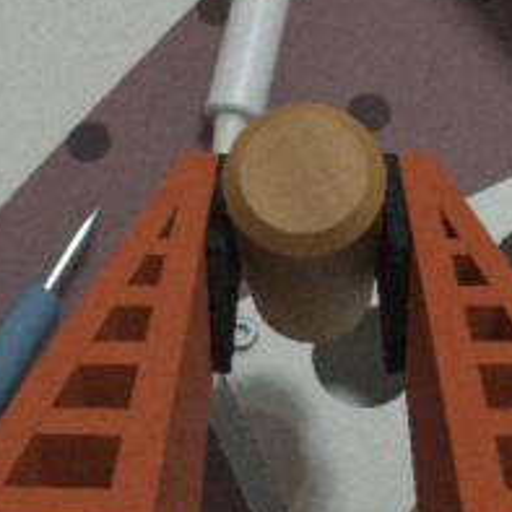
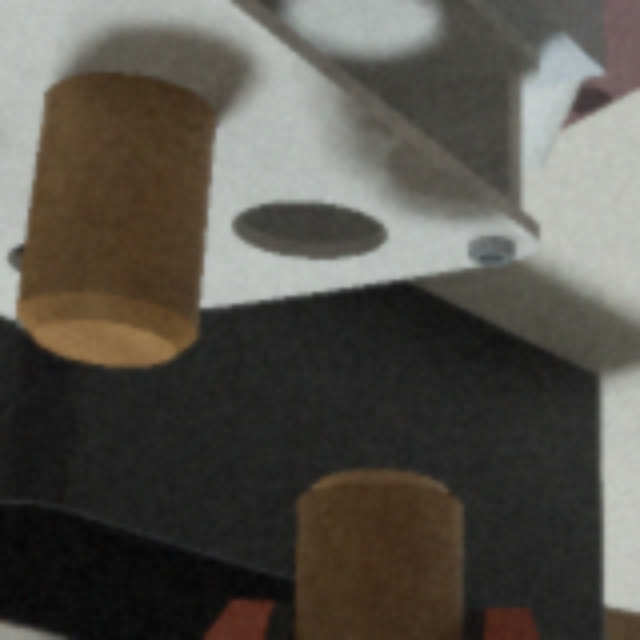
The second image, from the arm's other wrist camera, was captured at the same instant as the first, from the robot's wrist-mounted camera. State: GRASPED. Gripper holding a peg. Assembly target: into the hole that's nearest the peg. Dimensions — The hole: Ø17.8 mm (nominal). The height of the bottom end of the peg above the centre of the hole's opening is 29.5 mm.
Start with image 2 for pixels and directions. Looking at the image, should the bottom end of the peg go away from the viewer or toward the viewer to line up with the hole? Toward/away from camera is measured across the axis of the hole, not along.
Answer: Toward
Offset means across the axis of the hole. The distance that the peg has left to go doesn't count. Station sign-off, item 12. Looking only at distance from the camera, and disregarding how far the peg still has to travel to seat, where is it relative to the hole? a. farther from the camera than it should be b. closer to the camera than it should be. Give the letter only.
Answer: a
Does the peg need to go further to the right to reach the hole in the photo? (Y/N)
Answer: N
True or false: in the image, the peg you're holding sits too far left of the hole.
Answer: False
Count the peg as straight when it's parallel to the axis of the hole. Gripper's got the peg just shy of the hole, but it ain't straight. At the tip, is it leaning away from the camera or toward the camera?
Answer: Away
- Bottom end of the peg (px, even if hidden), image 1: (312, 286)
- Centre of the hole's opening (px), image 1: (365, 355)
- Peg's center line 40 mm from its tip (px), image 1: (305, 193)
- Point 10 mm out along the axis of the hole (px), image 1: (368, 339)
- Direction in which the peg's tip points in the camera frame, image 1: [0.02, 0.29, 0.96]
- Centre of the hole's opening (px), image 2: (309, 231)
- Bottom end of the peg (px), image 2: (380, 488)
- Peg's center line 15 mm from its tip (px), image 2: (378, 620)
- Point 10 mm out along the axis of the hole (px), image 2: (305, 313)
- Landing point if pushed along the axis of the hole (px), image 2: (388, 240)
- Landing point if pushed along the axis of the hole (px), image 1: (312, 341)
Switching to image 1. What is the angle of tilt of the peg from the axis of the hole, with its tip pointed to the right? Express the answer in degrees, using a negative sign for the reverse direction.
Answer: +1
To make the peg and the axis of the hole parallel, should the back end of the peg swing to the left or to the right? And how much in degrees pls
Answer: Right, 1°
